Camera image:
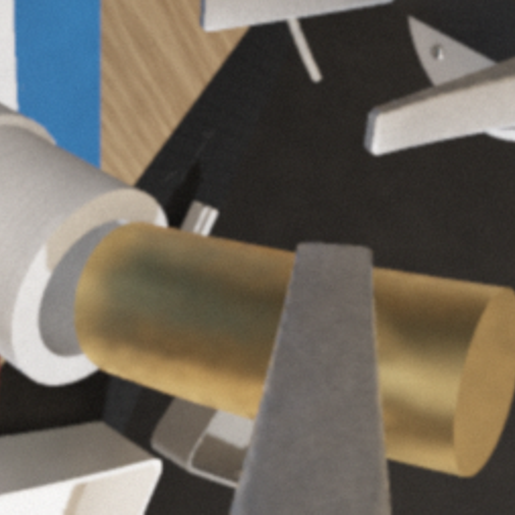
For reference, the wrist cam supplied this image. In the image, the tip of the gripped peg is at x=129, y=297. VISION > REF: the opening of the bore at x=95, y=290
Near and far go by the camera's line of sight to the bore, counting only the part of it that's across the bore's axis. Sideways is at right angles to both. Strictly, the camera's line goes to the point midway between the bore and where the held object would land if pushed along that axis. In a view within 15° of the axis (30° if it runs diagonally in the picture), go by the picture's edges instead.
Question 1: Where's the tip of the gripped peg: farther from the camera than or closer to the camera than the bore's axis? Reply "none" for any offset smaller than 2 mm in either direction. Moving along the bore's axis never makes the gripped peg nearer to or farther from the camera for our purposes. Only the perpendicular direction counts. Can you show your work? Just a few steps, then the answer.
Tip at x=129, y=297, bore at x=95, y=290
Gap along the axis ≈ 5.9 mm
Pushed straight in, it lands at x=105, y=282
Its miss has a component of 4.2 px farther from the camera
Scale that way ≈ 3.07 px/mm
Offset = 4.2 / 3.07 = 1.4 mm
Answer: none
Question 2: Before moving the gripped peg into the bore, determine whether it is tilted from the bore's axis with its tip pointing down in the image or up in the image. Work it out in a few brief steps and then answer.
Tip at x=129, y=297
50 mm back along its center line: x=387, y=362
If it were straight, that would be at x=374, y=433
The difference has a component of 66.9 px up in the image
At about 6.54 px/mm, that's 66.9 / 6.54 = 10.2 mm
Its back end leans asin(10.2 / 50) = 12° that way, so its tip points down in the image
Answer: Down
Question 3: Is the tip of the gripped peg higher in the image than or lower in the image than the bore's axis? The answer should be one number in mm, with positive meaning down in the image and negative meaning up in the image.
-2.1
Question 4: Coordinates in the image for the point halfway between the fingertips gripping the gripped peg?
x=328, y=326
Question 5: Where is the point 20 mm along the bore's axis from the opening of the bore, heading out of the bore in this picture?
x=181, y=342
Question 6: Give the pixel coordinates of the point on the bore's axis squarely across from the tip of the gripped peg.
x=119, y=305
